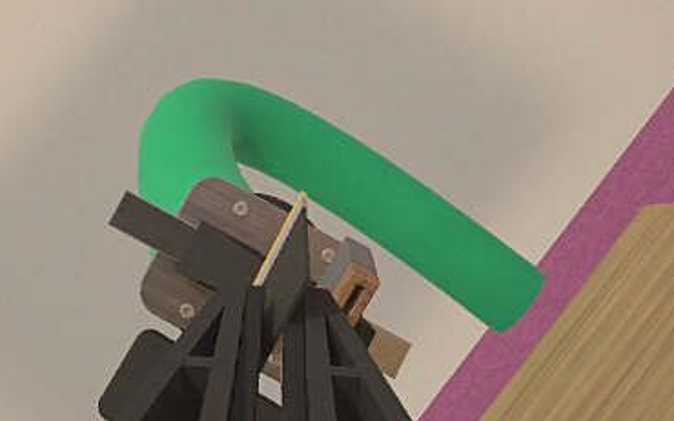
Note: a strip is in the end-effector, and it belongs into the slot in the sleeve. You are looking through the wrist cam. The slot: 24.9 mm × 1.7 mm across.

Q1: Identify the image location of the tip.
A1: [272, 253]
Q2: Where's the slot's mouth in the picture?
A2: [329, 338]
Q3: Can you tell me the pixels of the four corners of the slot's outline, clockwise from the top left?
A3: [357, 284], [365, 288], [302, 392], [294, 387]
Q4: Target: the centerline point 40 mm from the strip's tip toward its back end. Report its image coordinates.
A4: [265, 351]
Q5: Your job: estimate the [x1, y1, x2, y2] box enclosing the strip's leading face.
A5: [238, 191, 306, 313]
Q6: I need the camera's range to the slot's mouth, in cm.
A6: 18.6 cm
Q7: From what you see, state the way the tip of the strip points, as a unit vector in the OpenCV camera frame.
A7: [0.08, -0.17, 0.98]
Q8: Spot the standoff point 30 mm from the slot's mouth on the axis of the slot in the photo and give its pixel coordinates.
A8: [336, 412]
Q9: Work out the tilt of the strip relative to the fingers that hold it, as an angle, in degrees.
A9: 0°
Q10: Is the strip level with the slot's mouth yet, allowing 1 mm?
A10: No
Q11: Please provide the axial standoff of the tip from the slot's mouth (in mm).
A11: 21.9 mm
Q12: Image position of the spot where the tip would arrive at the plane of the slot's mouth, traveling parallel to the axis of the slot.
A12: [274, 217]
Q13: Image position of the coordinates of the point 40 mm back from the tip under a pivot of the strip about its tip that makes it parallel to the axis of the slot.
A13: [265, 351]
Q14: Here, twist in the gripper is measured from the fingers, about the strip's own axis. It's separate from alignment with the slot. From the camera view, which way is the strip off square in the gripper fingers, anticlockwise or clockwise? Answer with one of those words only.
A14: clockwise
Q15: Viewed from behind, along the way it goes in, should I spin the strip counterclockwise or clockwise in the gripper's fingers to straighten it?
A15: counterclockwise
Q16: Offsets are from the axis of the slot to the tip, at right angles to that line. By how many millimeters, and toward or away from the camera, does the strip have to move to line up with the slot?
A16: 24.8 mm away from the camera.
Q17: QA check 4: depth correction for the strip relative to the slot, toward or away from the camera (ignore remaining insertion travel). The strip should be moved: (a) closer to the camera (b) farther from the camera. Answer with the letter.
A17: b
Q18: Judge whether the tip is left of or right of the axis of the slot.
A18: Left
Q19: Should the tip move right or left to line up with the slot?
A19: Right
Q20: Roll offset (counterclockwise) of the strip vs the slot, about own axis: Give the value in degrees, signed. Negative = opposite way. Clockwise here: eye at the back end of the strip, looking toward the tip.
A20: 2
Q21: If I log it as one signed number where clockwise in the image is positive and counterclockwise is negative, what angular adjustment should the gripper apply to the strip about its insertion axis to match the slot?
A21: 2°
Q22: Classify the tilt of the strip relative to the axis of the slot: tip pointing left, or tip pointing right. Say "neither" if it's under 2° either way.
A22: neither
